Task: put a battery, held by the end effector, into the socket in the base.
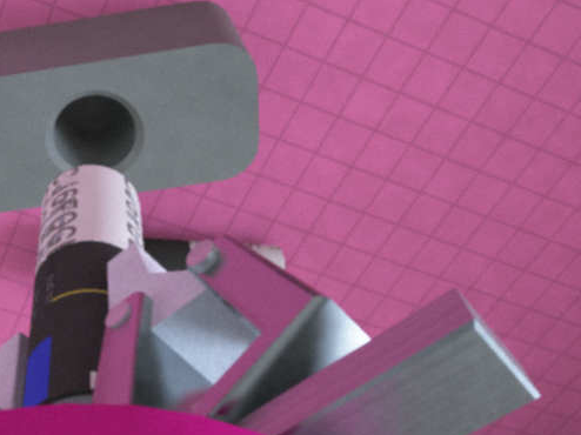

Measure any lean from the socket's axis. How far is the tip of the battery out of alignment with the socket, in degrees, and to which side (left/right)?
2 degrees, right
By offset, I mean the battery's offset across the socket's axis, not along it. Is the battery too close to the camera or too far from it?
Too close
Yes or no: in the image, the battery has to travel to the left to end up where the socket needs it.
No
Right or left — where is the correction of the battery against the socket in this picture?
Right
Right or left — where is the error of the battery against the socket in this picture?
Left
